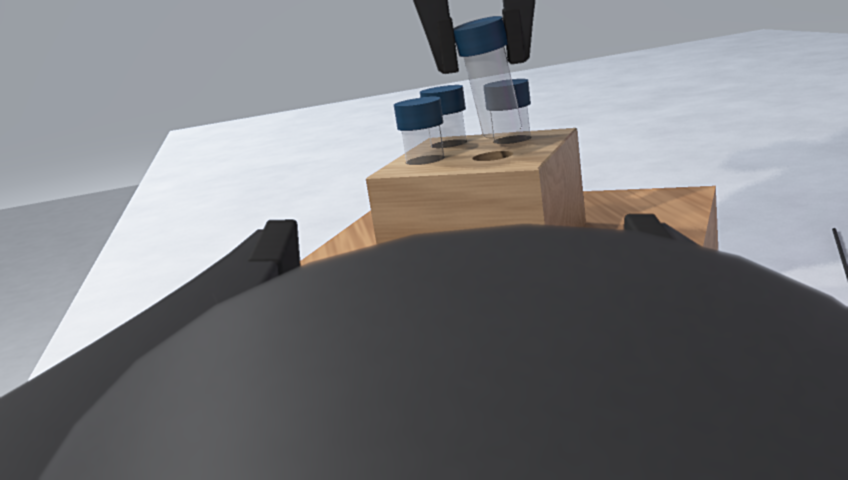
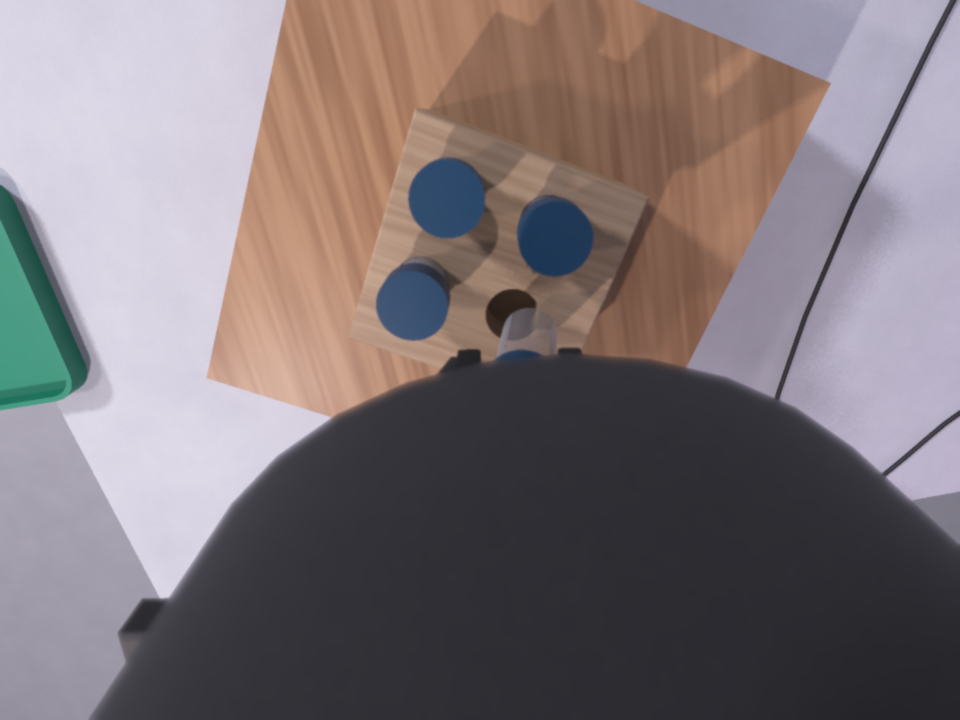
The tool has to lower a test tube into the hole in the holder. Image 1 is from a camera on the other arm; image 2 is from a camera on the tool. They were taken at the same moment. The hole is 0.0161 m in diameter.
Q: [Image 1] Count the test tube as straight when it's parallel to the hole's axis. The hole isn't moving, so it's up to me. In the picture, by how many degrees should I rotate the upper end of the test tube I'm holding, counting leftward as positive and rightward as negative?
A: -6°

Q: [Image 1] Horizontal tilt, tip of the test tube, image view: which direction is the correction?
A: Left

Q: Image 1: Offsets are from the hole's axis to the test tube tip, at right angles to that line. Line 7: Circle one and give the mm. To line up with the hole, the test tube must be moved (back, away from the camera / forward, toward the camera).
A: Back, away from the camera, 2 mm

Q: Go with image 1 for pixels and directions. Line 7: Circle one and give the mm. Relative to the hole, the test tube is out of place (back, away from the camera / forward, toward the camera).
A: Forward, toward the camera, 2 mm

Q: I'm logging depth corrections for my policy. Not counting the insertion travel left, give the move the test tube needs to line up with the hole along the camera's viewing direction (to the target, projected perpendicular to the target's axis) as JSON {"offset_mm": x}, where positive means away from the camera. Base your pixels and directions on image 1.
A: {"offset_mm": 2}

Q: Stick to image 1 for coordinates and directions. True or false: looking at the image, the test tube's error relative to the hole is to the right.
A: True

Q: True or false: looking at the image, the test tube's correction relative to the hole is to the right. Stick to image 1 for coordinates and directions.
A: False

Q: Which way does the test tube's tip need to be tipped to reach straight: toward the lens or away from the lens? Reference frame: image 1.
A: Toward the lens, by 5°.

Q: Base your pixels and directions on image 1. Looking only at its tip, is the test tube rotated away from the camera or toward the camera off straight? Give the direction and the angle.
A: Away from the camera, 5°

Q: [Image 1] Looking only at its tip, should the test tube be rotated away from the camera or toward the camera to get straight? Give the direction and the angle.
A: Toward the camera, 5°
